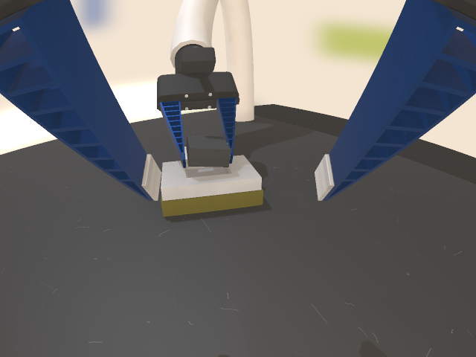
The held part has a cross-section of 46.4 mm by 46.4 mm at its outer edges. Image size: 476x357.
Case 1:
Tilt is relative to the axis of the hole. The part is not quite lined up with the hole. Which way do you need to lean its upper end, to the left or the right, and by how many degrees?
To the left, 7°
